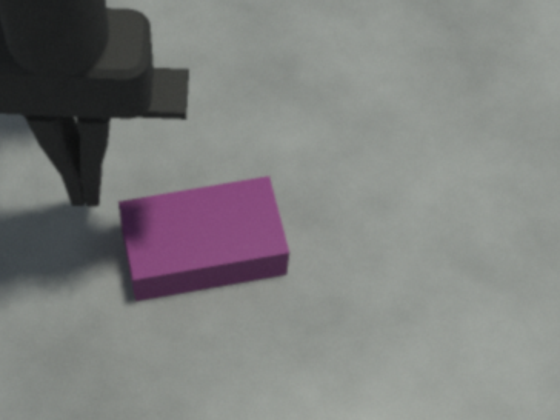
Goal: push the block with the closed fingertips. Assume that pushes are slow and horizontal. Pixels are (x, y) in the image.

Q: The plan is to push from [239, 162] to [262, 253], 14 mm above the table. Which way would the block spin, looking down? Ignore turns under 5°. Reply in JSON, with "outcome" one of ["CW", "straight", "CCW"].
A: {"outcome": "CW"}
